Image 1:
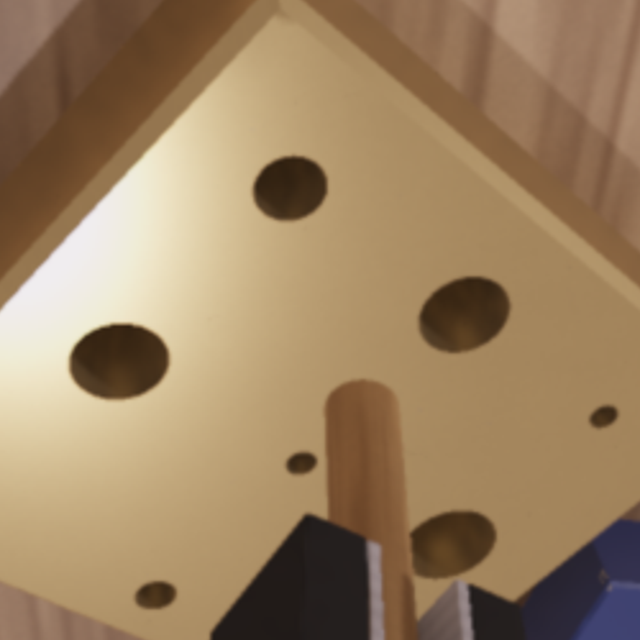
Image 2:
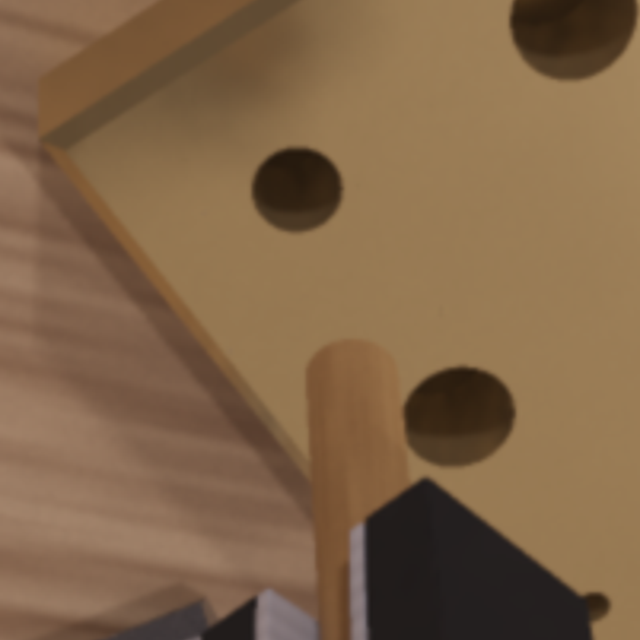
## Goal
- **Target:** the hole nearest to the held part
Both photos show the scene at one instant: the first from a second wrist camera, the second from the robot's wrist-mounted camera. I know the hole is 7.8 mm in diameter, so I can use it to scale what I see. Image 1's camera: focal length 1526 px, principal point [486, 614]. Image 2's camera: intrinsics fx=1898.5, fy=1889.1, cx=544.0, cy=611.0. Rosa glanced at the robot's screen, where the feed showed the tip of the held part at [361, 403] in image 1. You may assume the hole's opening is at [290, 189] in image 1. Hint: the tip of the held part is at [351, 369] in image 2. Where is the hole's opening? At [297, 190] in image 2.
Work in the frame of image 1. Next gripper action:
Swing the held part's back end 10.3° right and 4.4° away from the camera, pivoting on its tip. Shift the held part 0.6 mm toward the camera. Then guide it straight in.
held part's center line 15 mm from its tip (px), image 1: [368, 522]
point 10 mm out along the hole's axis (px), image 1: [311, 248]
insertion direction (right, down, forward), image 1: [-0.28, -0.75, 0.60]
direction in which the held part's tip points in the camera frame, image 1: [-0.09, -0.75, 0.66]
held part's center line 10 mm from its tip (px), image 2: [358, 460]
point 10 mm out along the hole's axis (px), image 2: [310, 239]
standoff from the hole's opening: 32.0 mm
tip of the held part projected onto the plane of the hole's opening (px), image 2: [304, 192]
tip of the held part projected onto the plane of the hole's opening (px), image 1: [289, 194]
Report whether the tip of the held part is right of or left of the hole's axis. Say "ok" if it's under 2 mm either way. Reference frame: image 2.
ok
